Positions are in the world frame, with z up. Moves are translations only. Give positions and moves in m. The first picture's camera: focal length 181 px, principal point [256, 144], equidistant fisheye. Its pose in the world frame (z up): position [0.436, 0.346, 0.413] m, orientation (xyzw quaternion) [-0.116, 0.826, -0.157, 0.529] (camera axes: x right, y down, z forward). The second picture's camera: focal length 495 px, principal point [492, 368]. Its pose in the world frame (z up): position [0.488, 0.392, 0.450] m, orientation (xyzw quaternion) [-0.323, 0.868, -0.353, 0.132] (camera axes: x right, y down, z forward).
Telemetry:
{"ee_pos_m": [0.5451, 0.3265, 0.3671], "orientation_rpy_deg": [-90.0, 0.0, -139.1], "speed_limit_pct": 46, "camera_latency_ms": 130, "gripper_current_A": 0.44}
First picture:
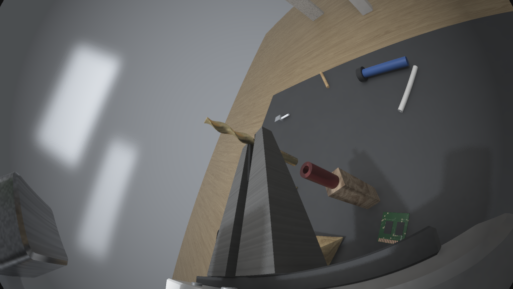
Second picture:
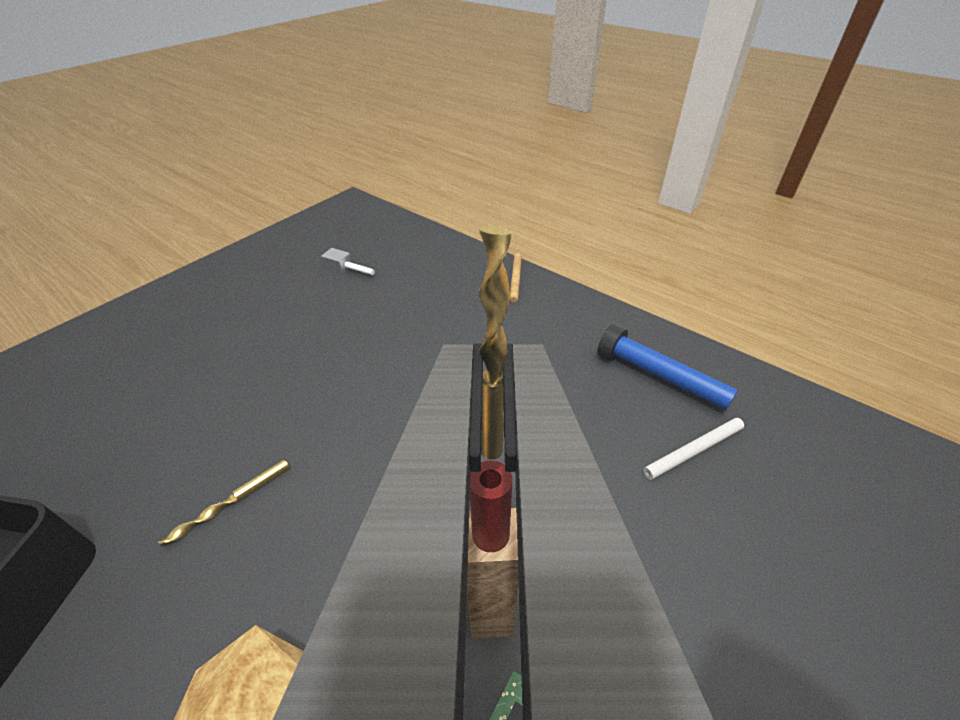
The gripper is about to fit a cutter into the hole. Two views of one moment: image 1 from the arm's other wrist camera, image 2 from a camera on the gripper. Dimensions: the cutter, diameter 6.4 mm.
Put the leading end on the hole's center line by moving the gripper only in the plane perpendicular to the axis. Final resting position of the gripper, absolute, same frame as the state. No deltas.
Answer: [0.5437, 0.3286, 0.3671]
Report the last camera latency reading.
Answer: 130 ms
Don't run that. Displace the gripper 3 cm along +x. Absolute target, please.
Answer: [0.5751, 0.3265, 0.3671]
